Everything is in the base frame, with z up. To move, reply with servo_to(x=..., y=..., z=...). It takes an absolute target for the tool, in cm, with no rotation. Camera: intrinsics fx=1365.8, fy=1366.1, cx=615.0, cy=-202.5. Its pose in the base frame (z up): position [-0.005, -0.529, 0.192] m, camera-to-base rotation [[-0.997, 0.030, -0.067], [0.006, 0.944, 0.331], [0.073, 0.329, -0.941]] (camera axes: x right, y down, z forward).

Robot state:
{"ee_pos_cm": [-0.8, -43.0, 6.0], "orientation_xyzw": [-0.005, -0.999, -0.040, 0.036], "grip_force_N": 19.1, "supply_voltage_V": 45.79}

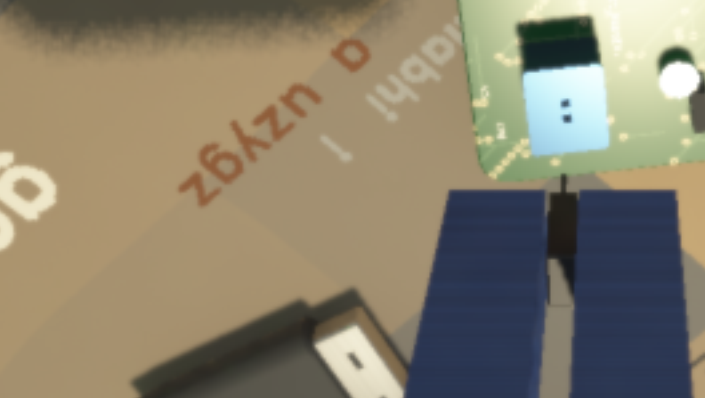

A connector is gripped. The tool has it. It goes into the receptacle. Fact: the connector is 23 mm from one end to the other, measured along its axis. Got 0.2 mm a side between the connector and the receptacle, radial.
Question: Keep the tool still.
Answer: servo_to(x=-0.8, y=-43.0, z=6.0)

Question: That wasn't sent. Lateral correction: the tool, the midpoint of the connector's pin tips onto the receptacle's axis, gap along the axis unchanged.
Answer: servo_to(x=-0.9, y=-42.5, z=6.0)
